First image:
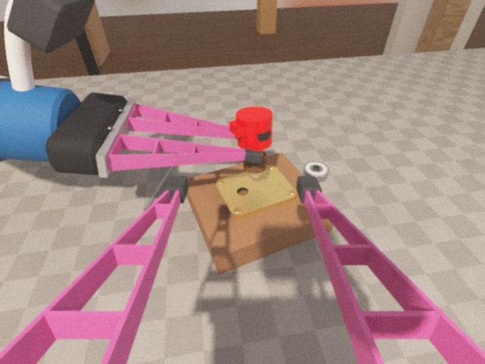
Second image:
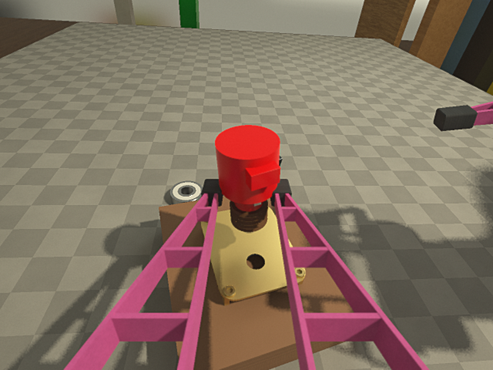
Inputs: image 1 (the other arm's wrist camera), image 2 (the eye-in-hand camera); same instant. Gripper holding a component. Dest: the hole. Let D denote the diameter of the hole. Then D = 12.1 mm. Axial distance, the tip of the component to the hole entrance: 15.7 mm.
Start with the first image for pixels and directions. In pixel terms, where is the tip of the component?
(255, 175)
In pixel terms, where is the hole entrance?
(242, 191)
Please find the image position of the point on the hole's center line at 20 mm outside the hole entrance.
(242, 176)
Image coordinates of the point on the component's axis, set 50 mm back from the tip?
(254, 129)
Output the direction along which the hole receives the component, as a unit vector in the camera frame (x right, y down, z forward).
[0.01, 0.75, 0.66]
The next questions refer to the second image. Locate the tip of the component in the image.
(249, 228)
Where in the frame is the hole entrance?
(255, 261)
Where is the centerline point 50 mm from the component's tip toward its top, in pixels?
(247, 165)
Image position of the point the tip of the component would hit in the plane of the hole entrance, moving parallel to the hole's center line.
(247, 244)
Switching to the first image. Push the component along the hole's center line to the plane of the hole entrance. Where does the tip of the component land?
(255, 187)
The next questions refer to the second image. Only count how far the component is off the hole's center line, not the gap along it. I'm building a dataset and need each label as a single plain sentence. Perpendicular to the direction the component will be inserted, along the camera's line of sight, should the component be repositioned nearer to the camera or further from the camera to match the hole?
It should be repositioned nearer to the camera.
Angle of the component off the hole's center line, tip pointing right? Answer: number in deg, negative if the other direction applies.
5
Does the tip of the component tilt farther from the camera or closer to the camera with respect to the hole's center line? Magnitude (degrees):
farther, 2°
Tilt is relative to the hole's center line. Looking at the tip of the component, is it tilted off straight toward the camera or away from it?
Away
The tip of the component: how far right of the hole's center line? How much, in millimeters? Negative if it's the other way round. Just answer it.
-6.6
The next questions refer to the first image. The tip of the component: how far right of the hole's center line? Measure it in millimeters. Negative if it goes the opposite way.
12.6
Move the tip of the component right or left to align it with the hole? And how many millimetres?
left, 12.6 mm
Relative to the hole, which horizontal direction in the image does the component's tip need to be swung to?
Left
